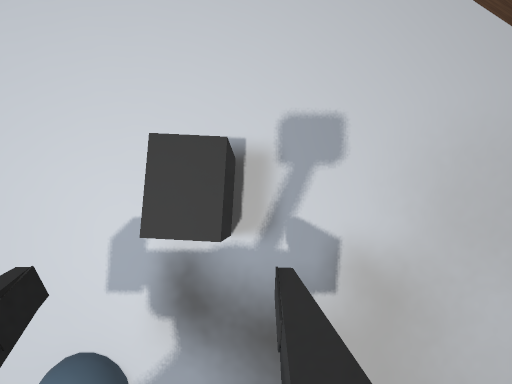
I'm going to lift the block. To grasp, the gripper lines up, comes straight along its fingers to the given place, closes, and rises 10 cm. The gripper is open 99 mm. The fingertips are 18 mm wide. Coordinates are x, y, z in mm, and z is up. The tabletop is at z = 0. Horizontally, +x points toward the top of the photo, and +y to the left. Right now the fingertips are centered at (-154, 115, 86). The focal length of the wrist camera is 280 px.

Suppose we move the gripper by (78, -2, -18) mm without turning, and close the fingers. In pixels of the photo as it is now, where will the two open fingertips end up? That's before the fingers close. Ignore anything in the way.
(83, 116) and (275, 116)

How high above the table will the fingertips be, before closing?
68 mm

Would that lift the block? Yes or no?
No

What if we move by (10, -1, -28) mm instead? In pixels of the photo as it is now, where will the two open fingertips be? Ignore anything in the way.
(86, 249) and (274, 249)

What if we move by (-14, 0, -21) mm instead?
(72, 301) and (272, 301)
